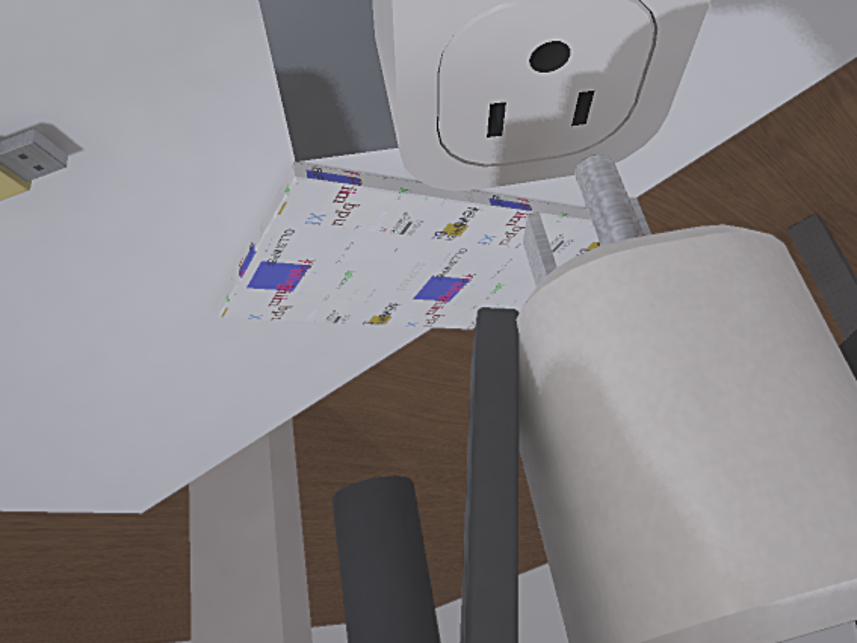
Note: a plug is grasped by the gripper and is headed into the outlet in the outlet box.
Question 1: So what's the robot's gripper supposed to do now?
It's lined up and straight, so guide it straight in.
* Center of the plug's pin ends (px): [584, 194]
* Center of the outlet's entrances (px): [544, 88]
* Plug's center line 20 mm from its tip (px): [639, 341]
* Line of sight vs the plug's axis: 58.2°
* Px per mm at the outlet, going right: 7.4
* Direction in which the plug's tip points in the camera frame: [-0.23, -0.81, 0.54]
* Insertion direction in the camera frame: [-0.23, -0.81, 0.55]
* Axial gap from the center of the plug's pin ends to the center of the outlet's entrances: 18.1 mm
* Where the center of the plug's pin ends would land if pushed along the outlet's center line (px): [544, 87]
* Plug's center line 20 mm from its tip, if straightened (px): [638, 341]
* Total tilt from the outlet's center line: 0.2°
